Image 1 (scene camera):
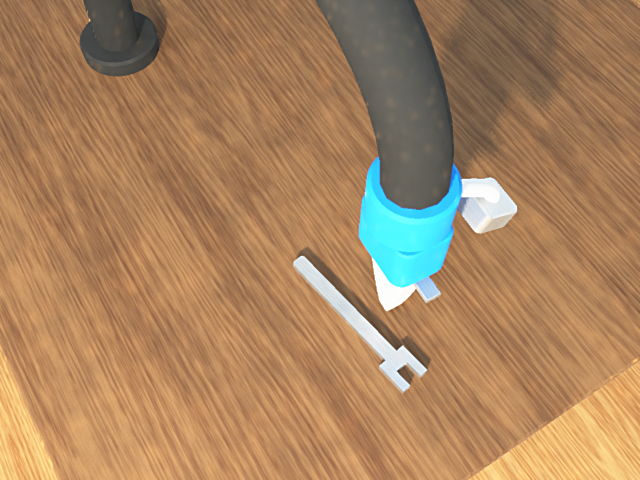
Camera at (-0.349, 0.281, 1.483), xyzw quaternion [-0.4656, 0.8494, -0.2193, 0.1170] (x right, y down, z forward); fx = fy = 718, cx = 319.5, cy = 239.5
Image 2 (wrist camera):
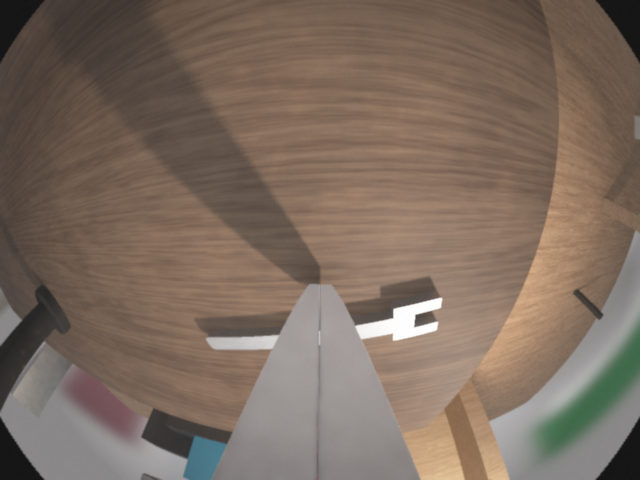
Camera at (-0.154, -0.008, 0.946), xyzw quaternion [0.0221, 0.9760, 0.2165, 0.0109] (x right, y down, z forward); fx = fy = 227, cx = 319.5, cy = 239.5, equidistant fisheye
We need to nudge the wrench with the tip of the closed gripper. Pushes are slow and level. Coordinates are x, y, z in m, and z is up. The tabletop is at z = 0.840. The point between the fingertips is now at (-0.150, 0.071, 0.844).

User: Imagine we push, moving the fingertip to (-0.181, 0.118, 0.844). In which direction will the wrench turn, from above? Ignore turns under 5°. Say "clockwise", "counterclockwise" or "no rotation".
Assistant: clockwise
